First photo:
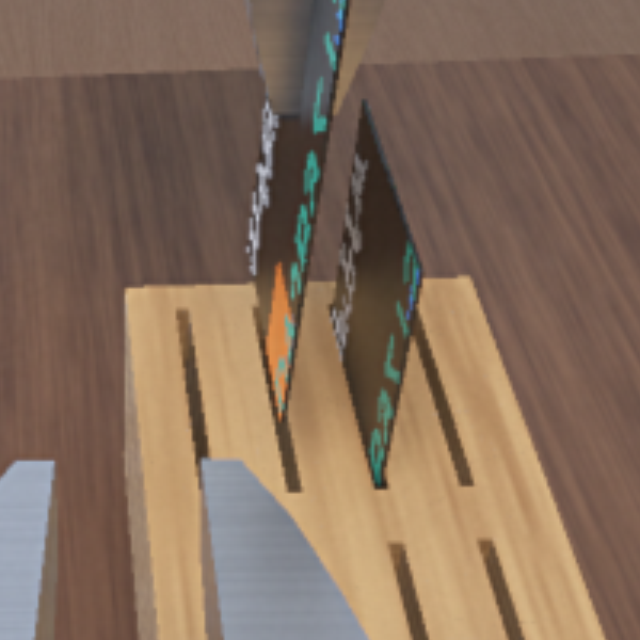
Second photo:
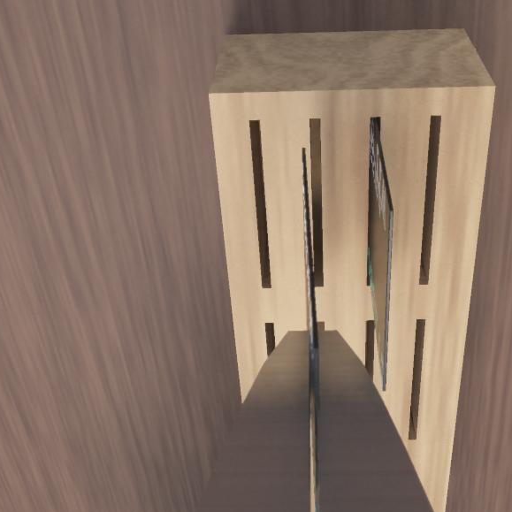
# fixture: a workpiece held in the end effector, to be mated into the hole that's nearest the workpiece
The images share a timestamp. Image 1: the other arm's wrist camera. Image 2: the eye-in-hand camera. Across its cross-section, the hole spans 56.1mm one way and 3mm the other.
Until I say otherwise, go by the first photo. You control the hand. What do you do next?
Shift the workpiece 3.3 mm right and 0.8 mm to the far side. Then guide it straight in.

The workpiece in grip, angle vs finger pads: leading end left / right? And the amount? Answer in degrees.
1.7 degrees left
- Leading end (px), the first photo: [265, 330]
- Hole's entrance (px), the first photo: [275, 392]
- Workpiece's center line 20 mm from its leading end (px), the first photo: [276, 246]
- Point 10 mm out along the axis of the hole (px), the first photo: [279, 355]
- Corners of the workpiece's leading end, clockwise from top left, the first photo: [248, 252], [252, 253], [284, 418], [279, 418]
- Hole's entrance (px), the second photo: [317, 208]
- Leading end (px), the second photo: [305, 238]
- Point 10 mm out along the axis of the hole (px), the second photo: [317, 225]
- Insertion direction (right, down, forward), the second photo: [-0.01, -0.60, 0.80]
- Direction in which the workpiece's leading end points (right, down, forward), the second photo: [-0.03, -0.58, 0.81]
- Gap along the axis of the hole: 16.9 mm
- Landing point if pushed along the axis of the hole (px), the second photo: [305, 209]
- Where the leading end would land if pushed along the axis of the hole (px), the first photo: [258, 393]

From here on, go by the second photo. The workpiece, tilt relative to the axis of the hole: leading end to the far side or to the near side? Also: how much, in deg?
1.2 degrees to the far side

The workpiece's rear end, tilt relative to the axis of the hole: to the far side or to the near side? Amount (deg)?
1.2 degrees to the near side
